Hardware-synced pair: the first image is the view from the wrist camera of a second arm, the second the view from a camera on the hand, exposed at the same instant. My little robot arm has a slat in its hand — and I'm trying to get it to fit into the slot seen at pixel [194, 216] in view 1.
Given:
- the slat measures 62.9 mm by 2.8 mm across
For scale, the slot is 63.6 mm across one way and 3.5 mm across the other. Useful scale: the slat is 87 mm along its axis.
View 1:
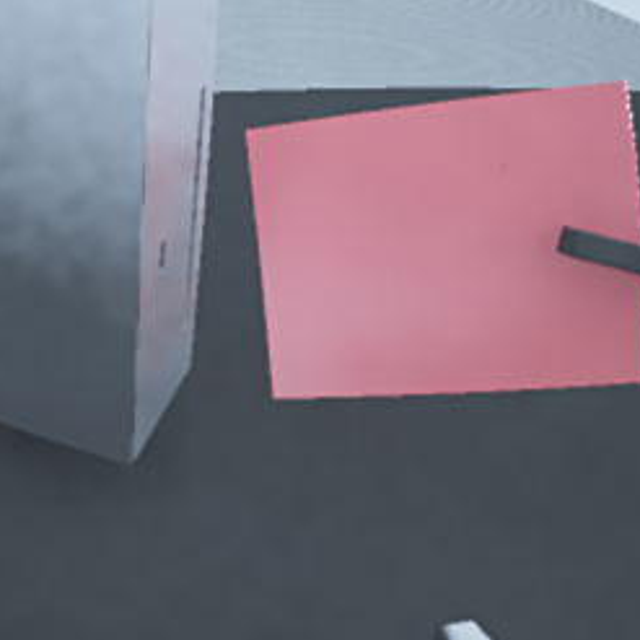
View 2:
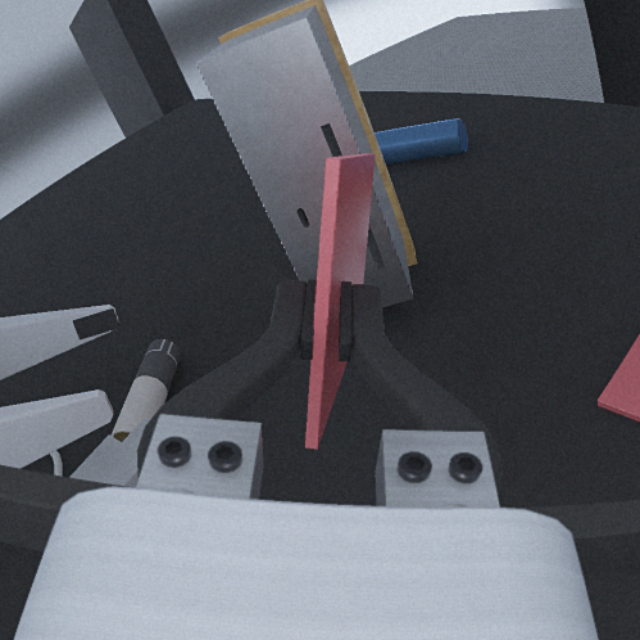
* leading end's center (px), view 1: [262, 264]
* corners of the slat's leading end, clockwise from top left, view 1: [245, 130], [249, 131], [276, 395], [273, 397]
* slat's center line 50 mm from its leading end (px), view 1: [476, 246]
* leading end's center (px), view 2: [363, 242]
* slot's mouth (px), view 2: [355, 200]
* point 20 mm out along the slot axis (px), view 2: [355, 225]
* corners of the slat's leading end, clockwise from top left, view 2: [367, 153], [375, 154], [359, 326], [351, 325]
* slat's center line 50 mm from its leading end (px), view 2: [344, 274]
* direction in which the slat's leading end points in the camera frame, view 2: [0.15, -0.28, 0.95]
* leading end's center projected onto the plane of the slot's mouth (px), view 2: [362, 220]
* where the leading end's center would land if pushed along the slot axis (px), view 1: [191, 248]
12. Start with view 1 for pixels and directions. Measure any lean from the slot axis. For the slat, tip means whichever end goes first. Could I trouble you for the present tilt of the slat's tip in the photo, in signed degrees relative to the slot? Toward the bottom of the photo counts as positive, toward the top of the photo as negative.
+17.3°
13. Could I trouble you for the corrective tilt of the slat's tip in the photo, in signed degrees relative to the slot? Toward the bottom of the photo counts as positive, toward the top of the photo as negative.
-17.3°
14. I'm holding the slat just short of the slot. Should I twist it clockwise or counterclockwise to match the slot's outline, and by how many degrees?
Counterclockwise, 23.5 degrees.
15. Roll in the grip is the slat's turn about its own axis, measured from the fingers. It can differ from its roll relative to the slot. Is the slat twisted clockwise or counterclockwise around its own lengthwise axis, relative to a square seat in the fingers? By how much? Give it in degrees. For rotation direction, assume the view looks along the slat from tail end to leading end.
clockwise, 1.4°
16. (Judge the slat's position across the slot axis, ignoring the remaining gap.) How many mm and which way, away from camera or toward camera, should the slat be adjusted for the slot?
4.1 mm toward the camera.
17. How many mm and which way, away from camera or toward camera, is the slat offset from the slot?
4.1 mm away from the camera.
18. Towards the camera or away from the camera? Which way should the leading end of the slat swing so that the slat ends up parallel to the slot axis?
towards
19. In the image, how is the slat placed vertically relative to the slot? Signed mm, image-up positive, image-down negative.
-7.4 mm
